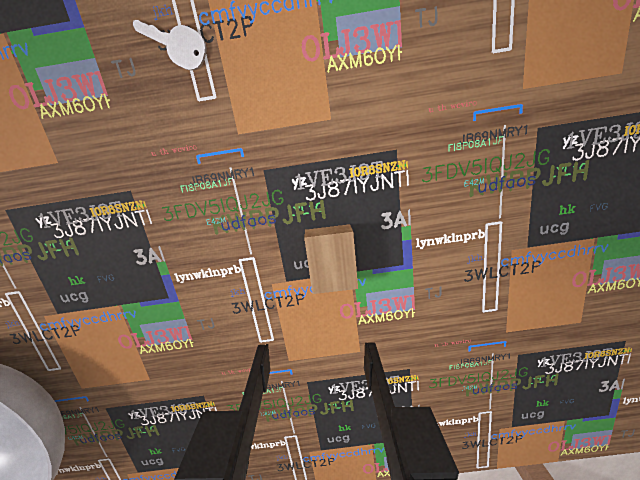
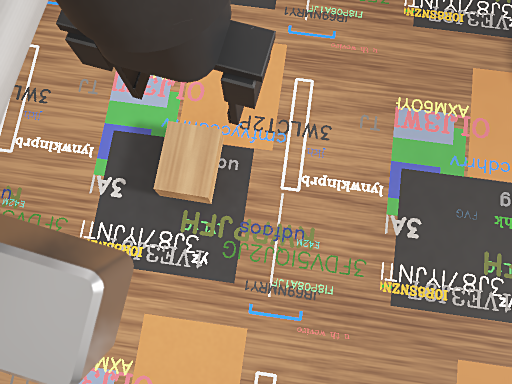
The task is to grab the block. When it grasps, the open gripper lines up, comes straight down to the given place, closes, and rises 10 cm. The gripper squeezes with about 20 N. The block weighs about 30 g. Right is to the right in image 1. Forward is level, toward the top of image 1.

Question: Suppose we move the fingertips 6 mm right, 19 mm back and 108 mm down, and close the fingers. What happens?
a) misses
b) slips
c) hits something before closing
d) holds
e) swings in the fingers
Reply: c

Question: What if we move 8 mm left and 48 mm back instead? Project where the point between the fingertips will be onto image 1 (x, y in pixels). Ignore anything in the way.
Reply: (302, 425)

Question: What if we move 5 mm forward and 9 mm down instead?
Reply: (316, 336)

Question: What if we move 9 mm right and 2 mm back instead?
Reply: (334, 358)

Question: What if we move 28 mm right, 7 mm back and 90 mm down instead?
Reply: (350, 286)
